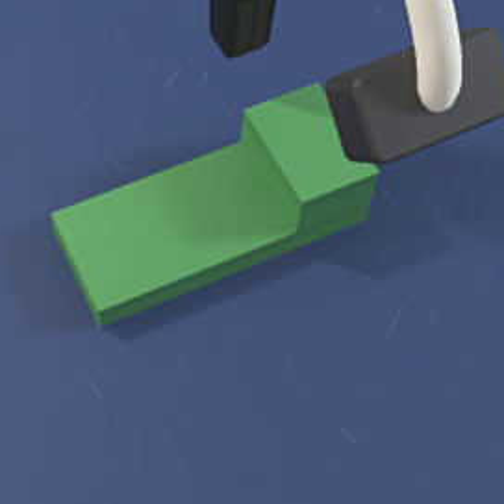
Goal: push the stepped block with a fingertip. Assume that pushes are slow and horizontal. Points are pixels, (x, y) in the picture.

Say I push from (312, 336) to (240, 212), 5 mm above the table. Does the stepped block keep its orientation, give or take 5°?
Yes
